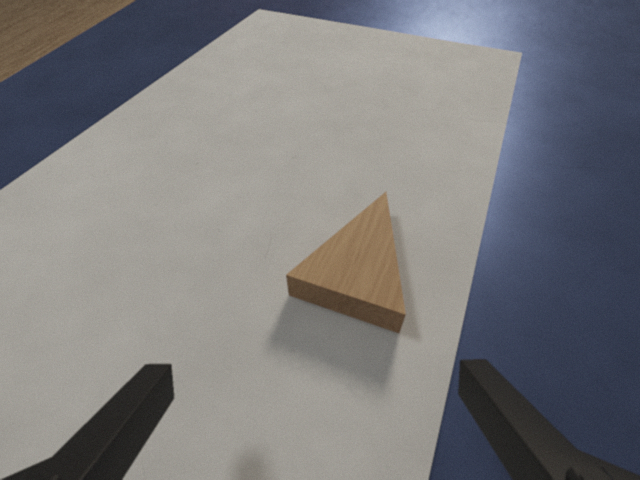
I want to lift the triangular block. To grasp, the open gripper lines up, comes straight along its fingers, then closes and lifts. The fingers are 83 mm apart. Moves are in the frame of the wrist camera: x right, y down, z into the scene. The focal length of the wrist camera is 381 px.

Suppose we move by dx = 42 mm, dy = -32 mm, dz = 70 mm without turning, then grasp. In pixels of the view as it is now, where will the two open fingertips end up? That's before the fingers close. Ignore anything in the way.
(318, 259) and (493, 257)

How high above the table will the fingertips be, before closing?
12 mm

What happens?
A finger hits the triangular block on the way in.

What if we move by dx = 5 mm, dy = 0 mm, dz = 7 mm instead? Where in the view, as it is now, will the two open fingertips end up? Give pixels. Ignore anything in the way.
(196, 373) and (465, 369)
